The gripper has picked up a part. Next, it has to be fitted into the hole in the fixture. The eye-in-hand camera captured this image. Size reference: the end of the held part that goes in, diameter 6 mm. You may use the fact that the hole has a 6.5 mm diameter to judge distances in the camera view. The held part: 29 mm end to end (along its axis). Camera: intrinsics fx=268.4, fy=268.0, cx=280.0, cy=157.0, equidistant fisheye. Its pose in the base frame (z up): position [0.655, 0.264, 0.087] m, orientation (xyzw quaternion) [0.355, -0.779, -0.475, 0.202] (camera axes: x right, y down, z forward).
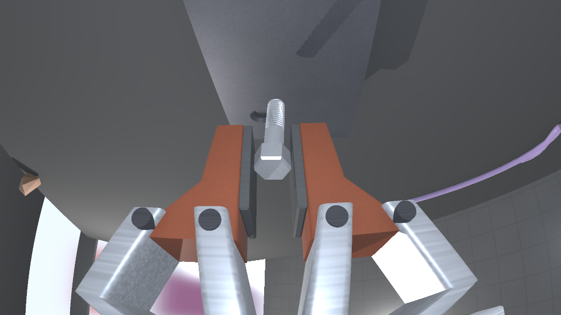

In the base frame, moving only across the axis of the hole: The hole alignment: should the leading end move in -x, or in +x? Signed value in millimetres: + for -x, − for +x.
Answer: 9.0
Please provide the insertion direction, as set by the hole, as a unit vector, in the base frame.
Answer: [0.00, 0.00, -1.00]
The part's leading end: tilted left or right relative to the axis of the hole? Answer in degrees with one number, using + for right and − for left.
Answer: 1.3
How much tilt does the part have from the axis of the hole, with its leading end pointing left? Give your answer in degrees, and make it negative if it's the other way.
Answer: -1.3
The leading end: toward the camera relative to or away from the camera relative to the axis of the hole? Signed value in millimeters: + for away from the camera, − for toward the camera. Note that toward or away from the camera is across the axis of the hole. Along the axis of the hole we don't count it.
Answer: -18.6
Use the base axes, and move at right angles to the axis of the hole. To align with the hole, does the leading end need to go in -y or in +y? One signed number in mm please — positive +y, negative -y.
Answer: 17.2
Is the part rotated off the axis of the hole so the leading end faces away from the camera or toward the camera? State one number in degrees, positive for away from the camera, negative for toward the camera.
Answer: 15.0
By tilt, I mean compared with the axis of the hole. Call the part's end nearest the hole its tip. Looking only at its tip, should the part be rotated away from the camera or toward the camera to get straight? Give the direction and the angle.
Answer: Toward the camera, 15.0°
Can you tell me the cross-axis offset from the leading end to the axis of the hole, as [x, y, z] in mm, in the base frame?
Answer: [-9.0, 17.2, 0.0]
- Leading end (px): (276, 105)
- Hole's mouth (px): (261, 116)
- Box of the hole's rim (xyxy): [253, 111, 268, 120]
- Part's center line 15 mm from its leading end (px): (274, 134)
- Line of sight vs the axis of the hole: 53.5°
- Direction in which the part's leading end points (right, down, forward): [0.02, -0.73, 0.68]
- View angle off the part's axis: 36.0°
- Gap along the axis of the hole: 8.7 mm
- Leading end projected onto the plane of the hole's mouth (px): (277, 86)
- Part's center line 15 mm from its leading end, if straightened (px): (274, 142)
